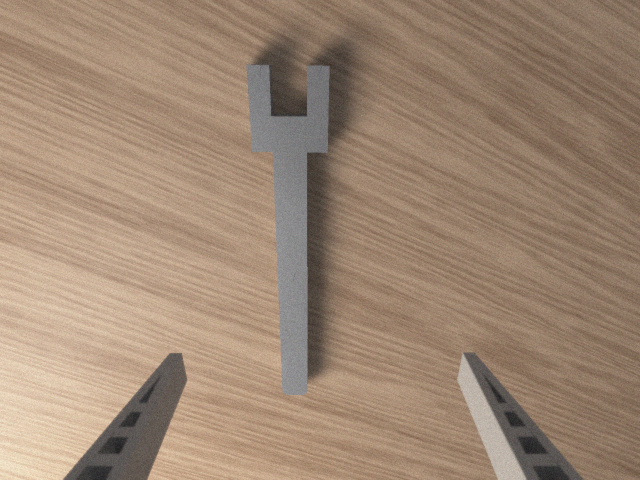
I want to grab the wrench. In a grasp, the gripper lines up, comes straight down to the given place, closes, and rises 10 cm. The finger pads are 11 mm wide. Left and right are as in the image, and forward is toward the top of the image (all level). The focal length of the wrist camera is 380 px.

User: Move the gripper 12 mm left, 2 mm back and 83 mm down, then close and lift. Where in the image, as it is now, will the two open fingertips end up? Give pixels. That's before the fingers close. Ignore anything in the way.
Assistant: (215, 250) and (381, 249)

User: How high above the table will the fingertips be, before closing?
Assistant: 8 mm

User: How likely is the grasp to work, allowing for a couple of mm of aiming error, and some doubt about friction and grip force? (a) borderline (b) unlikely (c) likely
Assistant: a

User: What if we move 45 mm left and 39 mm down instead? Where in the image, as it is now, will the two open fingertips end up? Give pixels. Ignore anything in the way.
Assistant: (102, 295) and (313, 294)

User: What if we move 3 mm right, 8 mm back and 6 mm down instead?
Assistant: (203, 371) and (458, 370)

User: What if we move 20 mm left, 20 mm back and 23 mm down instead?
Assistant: (160, 362) and (379, 361)
